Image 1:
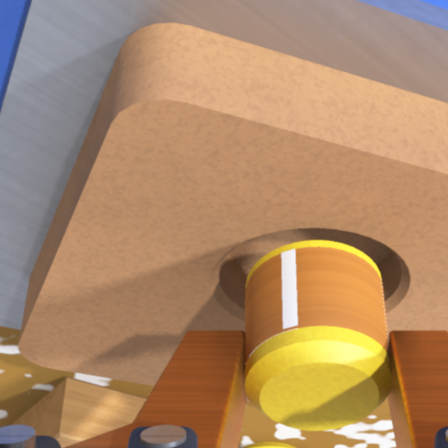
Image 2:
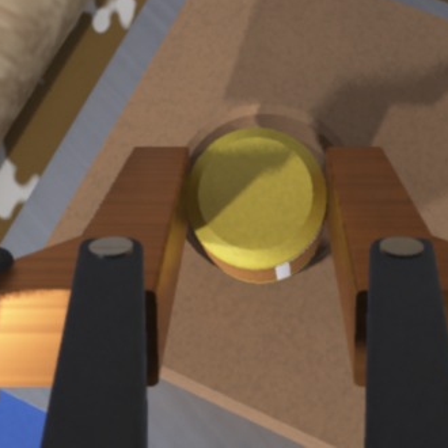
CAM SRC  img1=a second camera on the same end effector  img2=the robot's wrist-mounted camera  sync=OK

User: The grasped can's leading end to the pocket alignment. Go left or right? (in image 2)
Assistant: right
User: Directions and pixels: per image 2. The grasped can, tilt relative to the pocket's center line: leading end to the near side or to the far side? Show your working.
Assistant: If it were straight, the grasped can would be seen about 20° from end-on
It's seen about 11° from end-on
Its tail end leans 20 - 11 = 9° to the near side, so its leading end points to the far side
Final answer: far side
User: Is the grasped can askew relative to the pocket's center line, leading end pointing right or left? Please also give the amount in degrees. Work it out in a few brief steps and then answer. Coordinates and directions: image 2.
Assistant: Leading end at [261, 221]
20 mm back along its center line: [255, 195]
If it were straight, that would be at [258, 173]
The difference has a component of 4.0 px left
At about 6.96 px/mm, that's 4.0 / 6.96 = 0.6 mm
Its tail end leans asin(0.6 / 20) = 2° that way, so its leading end points right
Final answer: 2° right
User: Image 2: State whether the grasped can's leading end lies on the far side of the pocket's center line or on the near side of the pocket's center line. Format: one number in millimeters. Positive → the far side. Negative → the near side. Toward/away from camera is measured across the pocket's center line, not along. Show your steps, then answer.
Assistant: Image 2: leading end at [261, 221], pocket at [264, 187]
Image 1: leading end at [313, 276], pocket at [310, 284]
Let g be the gap along the axis, d the offset away from image 2's camera, and s the offset to the right in image 2
s ≈ -0.8 mm
In image 2 it looks -5.4 mm out along the axis: 0.37 g + 0.93 d + 0.01 s = -5.4
In image 1 it looks -1.2 mm out along the axis: 0.85 g + 0.52 d + 0.02 s = -1.2
Solving: g = 2.8 mm, d = -6.9 mm
Final answer: -6.9
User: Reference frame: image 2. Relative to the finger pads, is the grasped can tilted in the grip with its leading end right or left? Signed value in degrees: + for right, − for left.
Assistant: +2
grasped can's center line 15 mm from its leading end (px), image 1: [317, 357]
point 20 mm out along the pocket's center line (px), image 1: [312, 401]
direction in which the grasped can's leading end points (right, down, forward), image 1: [-0.04, -0.72, 0.69]
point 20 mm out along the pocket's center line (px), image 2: [262, 137]
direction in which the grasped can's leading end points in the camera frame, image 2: [0.04, 0.35, 0.94]
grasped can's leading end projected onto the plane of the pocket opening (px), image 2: [262, 227]
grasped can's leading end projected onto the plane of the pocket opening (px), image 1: [313, 260]
